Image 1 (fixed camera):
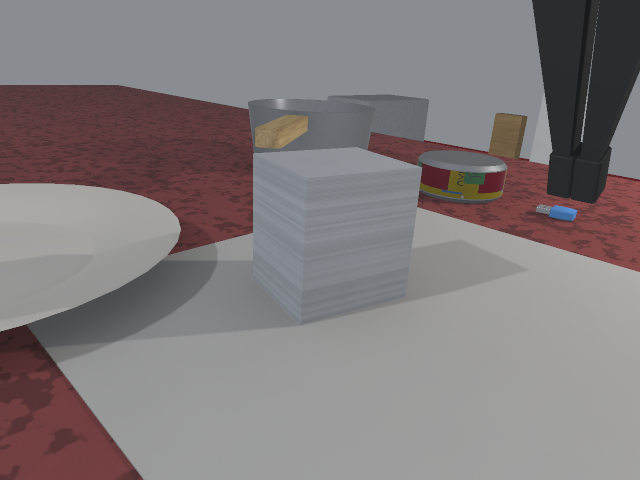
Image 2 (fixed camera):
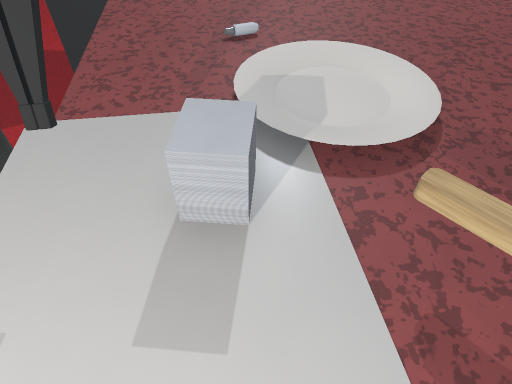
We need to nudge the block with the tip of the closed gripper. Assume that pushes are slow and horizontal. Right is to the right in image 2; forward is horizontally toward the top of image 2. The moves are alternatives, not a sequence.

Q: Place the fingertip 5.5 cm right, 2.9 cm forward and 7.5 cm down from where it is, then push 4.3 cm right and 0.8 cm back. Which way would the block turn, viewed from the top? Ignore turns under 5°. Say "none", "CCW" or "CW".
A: none

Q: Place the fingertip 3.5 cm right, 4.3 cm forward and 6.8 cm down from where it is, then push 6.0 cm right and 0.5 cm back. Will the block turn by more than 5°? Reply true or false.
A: true

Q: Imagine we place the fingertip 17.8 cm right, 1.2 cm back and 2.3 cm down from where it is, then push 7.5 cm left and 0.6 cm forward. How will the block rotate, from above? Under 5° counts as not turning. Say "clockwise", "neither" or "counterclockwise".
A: clockwise
